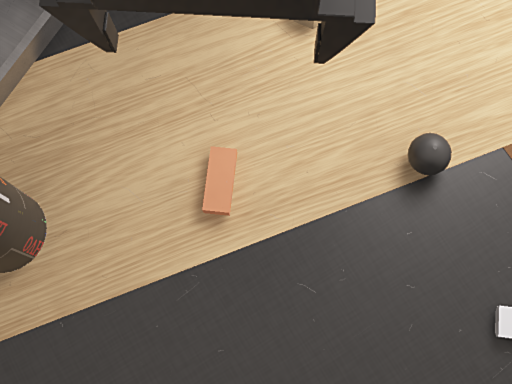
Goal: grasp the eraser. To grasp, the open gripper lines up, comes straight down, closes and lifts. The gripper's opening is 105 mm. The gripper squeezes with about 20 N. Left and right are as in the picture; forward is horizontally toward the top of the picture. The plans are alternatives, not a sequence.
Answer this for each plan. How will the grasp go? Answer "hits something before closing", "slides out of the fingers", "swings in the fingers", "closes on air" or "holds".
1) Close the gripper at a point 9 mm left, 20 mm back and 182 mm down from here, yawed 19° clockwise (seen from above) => holds
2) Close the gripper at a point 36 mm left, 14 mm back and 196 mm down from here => hits something before closing
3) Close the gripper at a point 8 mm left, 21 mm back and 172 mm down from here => closes on air
